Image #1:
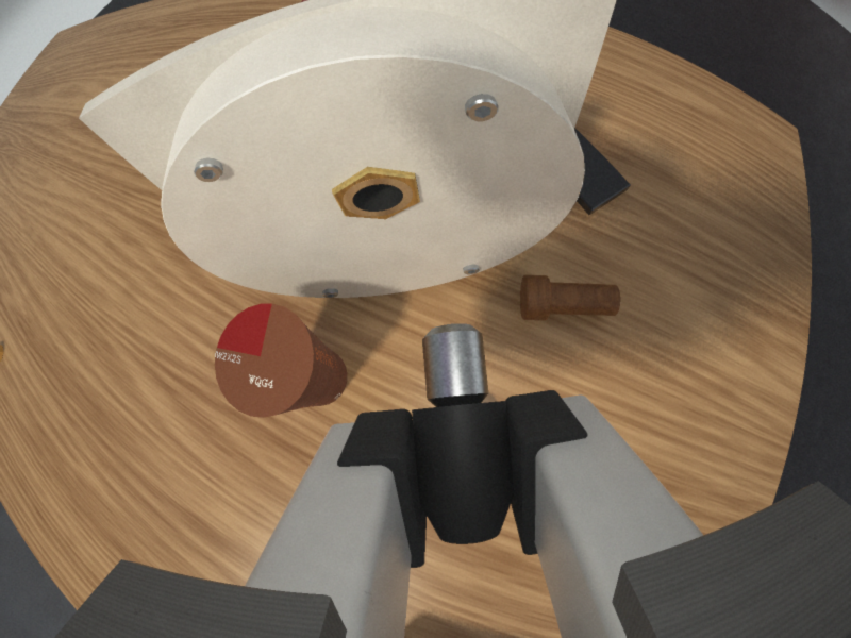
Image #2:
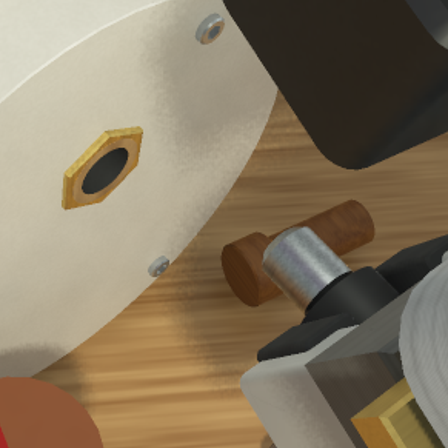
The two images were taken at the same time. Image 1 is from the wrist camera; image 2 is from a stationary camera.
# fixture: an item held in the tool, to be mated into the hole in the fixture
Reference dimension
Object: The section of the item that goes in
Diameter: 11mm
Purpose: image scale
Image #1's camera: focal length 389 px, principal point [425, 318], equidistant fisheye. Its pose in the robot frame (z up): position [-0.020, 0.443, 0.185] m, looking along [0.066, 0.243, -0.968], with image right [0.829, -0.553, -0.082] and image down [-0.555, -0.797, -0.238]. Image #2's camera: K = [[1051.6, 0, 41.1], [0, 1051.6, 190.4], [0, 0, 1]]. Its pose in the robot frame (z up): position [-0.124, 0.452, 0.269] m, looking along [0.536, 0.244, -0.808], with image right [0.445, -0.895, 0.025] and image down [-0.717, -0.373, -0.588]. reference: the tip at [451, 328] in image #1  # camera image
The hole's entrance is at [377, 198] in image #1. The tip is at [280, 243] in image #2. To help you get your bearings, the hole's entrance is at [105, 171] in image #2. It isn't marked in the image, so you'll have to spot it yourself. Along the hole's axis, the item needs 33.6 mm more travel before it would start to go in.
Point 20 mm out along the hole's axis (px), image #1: [387, 279]
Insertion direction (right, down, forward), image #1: [-0.14, -0.96, 0.25]
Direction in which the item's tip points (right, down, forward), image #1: [-0.08, -0.97, 0.24]
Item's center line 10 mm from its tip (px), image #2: [319, 283]
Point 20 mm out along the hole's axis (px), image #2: [176, 241]
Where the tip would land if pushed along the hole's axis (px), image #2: [153, 124]
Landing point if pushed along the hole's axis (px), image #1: [425, 175]
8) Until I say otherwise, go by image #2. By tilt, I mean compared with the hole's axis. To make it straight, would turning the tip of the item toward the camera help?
Yes
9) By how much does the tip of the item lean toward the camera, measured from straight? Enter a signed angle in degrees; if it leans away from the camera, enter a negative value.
-2°
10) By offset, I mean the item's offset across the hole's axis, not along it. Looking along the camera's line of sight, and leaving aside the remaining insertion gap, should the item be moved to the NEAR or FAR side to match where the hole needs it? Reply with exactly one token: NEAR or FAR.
NEAR
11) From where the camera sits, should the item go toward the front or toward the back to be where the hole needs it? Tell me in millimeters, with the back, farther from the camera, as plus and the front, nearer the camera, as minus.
-1.0 mm
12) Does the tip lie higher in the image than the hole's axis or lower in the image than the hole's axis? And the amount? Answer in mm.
12.6 mm higher
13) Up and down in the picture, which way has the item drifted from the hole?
Up
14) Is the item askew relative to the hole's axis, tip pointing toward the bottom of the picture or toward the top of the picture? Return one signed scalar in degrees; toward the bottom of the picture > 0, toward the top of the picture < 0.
-3
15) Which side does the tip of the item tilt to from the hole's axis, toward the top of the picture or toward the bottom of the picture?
Up
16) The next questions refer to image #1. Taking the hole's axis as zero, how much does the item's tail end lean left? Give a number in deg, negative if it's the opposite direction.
+3
